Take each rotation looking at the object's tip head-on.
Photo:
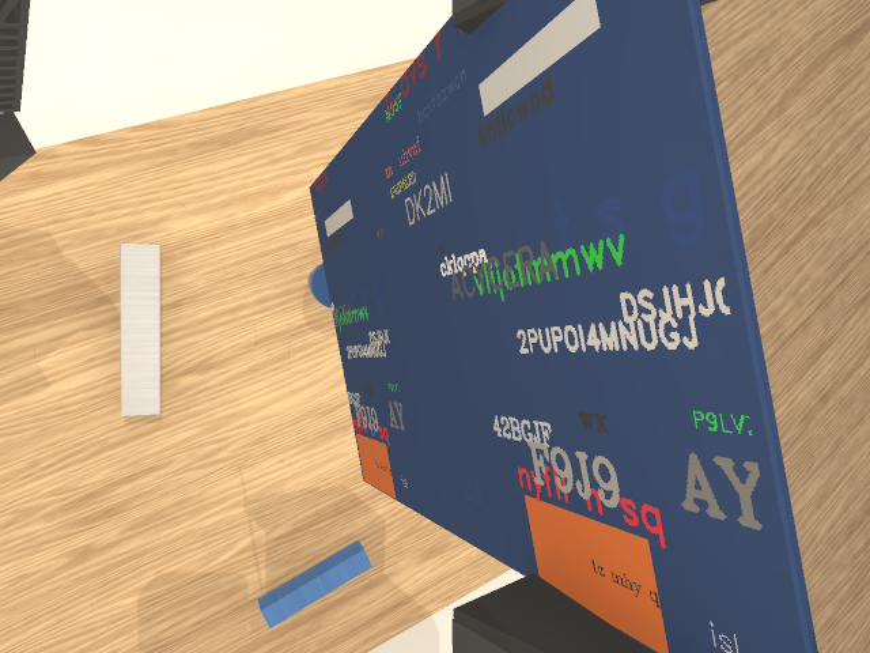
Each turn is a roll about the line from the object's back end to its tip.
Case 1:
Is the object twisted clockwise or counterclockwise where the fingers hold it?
clockwise
